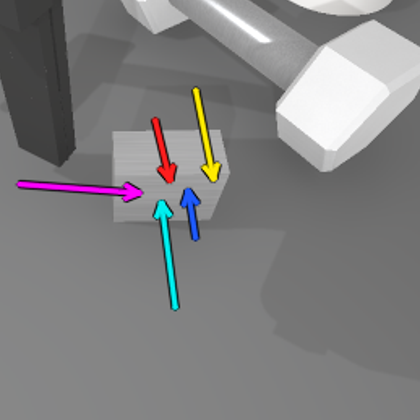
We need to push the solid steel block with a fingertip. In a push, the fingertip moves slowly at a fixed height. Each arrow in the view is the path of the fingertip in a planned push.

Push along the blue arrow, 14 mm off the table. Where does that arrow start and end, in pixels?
From (195, 238) to (188, 191)

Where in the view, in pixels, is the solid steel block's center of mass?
(164, 178)

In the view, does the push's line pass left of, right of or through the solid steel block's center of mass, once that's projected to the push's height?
Right of it

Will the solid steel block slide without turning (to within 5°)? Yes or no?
No
